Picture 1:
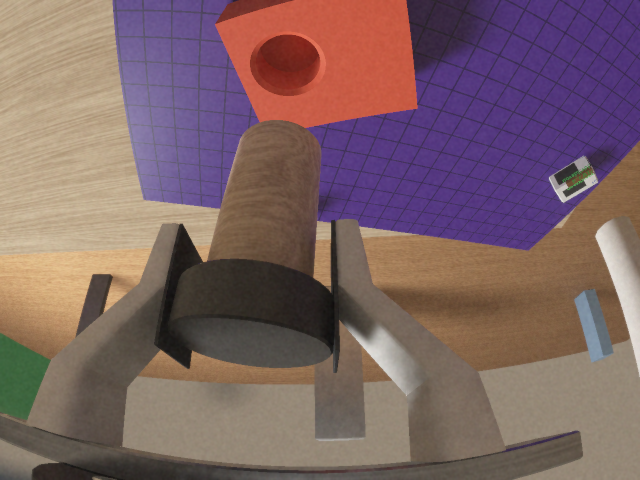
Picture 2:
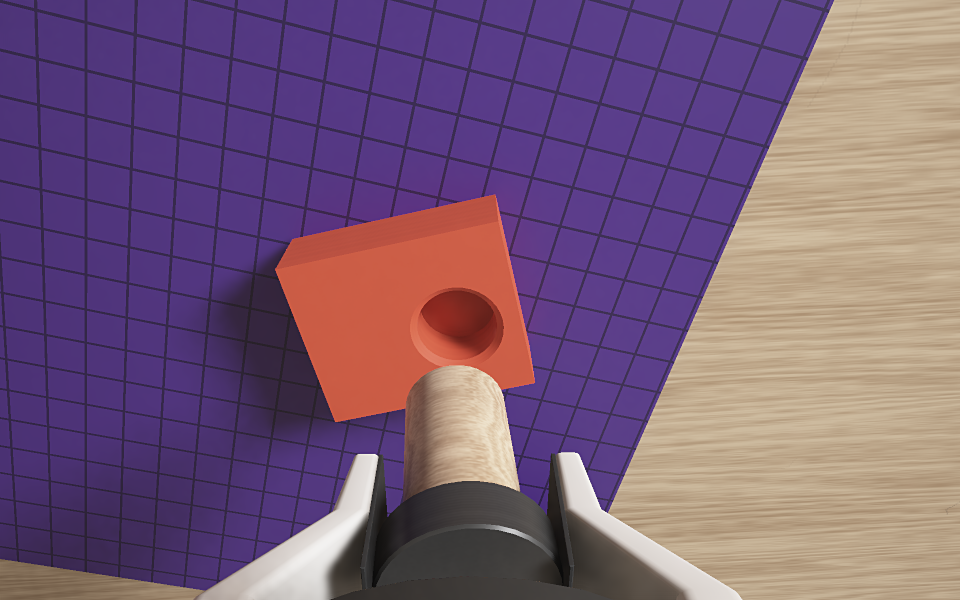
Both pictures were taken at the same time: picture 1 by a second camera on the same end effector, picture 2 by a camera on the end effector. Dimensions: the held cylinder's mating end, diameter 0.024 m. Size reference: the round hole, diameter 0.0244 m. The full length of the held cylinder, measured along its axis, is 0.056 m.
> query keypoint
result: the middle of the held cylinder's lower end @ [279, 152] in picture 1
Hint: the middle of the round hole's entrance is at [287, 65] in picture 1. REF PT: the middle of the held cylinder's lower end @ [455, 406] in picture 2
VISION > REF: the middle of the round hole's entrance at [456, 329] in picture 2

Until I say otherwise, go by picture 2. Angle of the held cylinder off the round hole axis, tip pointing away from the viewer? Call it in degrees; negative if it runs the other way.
0
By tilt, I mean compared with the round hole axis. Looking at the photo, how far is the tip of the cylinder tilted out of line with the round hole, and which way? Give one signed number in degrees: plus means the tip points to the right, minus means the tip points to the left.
-3°
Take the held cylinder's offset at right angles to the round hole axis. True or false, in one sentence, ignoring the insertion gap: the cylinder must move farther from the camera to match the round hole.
True, it must move farther from the camera.
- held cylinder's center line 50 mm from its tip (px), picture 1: [253, 319]
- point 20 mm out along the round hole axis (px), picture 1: [284, 93]
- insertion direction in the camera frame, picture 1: [-0.01, -0.83, 0.56]
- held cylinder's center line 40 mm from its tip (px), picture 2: [464, 528]
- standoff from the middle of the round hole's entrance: 45.3 mm
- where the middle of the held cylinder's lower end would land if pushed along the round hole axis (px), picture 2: [457, 317]
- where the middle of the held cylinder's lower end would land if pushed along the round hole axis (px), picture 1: [288, 74]
